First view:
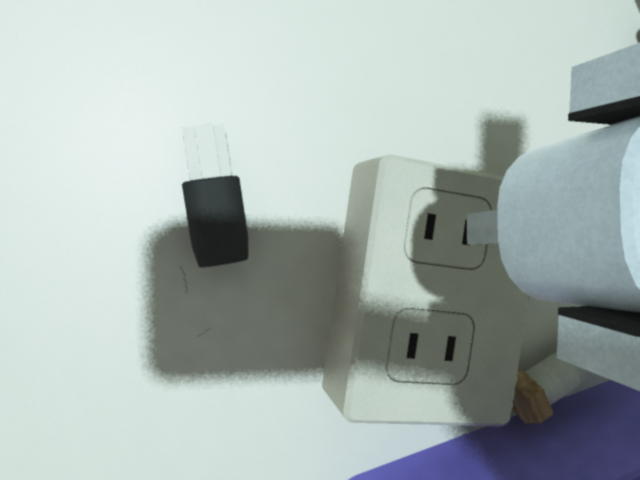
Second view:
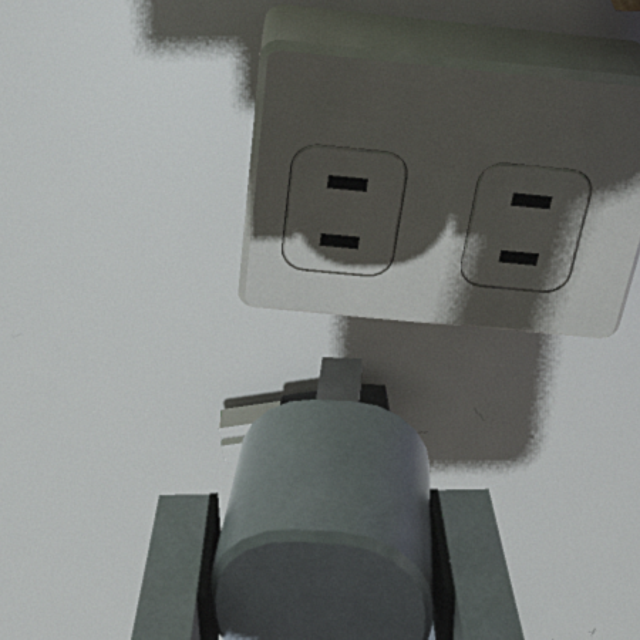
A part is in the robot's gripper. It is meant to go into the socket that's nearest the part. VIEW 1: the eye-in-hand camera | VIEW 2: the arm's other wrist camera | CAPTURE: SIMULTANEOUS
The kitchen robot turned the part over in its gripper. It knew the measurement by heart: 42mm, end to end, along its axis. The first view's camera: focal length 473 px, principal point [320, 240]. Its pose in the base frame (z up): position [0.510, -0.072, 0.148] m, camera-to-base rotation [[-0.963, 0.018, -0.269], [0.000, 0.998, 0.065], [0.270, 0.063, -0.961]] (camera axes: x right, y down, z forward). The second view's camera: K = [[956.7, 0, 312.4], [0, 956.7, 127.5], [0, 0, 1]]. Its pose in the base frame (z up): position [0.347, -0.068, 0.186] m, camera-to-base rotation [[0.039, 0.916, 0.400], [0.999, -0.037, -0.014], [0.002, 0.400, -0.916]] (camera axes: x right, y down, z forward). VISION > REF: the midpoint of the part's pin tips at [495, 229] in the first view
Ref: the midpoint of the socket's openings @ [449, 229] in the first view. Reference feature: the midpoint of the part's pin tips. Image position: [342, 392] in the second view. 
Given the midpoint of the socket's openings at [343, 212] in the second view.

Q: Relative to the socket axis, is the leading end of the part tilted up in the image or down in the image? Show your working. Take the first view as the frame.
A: Leading end at [495, 229]
30 mm back along its center line: [621, 218]
If it were straight, that would be at [619, 238]
The difference has a component of 19.5 px up in the image
At about 6.64 px/mm, that's 19.5 / 6.64 = 2.9 mm
Its back end leans asin(2.9 / 30) = 6° that way, so its leading end points down in the image
=> down
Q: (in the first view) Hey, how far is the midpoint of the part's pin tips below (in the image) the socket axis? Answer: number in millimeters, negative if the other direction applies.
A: -0.8
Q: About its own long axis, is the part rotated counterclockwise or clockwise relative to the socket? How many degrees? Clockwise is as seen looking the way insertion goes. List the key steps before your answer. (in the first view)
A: Across its leading end, its midline runs from [494, 214] to [495, 244]
Matched to the socket, that would run from [496, 215] to [493, 244]
So it's rolled about 7° counterclockwise
=> counterclockwise, 7°
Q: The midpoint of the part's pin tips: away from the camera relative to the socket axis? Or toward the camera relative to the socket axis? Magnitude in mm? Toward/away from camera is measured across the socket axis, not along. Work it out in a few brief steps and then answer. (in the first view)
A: The first view: leading end at [495, 229], socket at [449, 229]
The second view: leading end at [342, 392], socket at [343, 212]
Let g be the gap along the axis, d the offset away from the first view's camera, and s the offset downward in the first view
s ≈ -0.8 mm
In the first view it looks 9.4 mm out along the axis: 0.52 g + 0.86 d = 9.4
In the second view it looks 28.8 mm out along the axis: 0.48 g - 0.87 d + 0.09 s = 28.8
Solving: g = 38.2 mm, d = -12.1 mm
=> toward, 12.1 mm
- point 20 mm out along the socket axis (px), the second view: [347, 268]
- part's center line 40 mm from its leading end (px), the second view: [320, 603]
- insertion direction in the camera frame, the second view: [0.00, -0.40, 0.92]
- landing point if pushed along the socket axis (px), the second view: [336, 266]
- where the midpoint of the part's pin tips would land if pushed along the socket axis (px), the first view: [412, 224]
